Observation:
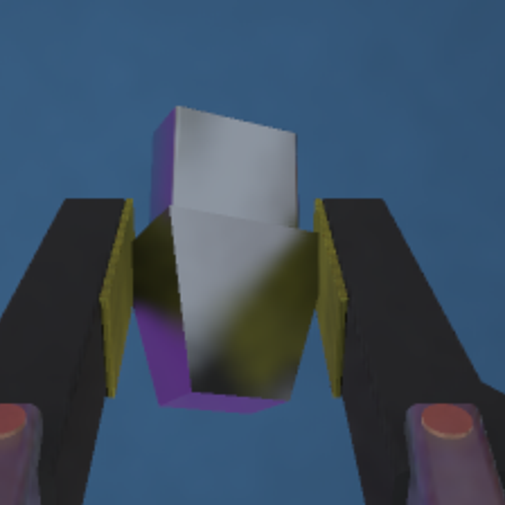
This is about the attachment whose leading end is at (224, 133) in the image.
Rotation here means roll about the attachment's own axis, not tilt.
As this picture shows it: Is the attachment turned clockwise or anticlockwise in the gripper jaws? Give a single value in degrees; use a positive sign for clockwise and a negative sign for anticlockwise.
+25

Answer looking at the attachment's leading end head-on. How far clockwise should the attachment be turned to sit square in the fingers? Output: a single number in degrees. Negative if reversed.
+25
